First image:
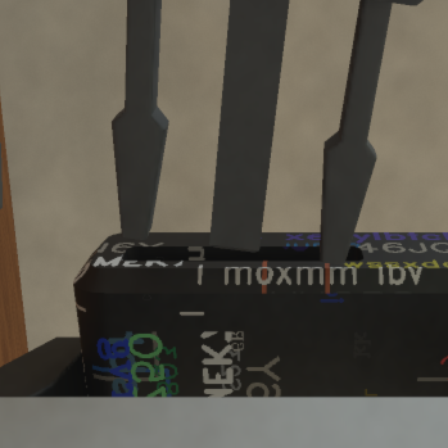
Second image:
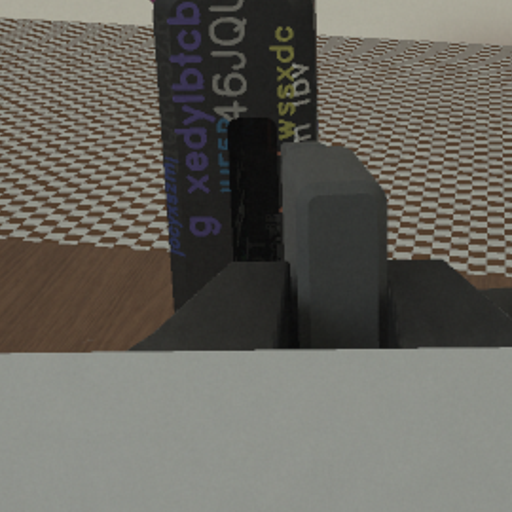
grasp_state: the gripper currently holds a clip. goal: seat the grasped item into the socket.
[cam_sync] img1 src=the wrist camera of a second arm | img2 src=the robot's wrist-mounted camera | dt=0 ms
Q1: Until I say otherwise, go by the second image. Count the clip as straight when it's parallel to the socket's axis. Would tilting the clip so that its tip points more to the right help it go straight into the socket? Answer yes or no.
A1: yes
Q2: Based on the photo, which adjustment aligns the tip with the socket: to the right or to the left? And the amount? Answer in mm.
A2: left, 6 mm
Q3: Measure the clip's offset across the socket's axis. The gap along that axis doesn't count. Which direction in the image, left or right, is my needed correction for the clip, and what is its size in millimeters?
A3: Left, 6 mm
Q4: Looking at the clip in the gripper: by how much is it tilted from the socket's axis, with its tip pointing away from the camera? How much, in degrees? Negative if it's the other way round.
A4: +8
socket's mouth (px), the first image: [243, 253]
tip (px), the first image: [235, 243]
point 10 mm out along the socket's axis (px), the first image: [241, 175]
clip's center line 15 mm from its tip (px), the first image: [248, 116]
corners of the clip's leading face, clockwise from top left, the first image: [128, 221], [342, 248], [345, 265], [120, 237]
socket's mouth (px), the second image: [256, 231]
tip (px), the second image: [303, 242]
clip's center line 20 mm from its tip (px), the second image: [315, 280]
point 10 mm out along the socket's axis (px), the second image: [251, 257]
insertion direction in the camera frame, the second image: [0.00, -0.41, 0.91]
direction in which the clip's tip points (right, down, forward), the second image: [-0.09, -0.28, 0.96]
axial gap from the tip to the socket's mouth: 3 mm
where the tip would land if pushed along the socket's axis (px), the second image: [303, 234]
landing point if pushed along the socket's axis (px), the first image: [236, 269]
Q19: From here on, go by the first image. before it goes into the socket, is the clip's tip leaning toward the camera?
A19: no
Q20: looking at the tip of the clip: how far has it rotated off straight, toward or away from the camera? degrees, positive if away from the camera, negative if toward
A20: +6°
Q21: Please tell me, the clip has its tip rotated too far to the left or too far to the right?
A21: Too far to the left.
